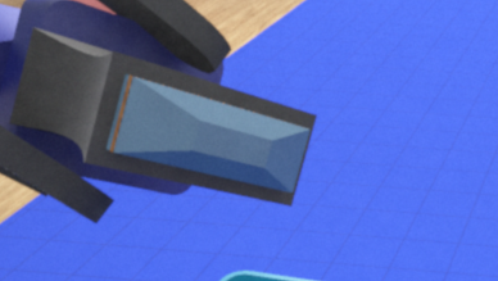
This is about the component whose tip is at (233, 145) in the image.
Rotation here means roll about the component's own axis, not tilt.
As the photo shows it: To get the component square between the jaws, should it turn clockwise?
yes

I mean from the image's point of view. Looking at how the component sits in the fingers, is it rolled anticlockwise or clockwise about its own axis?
anticlockwise
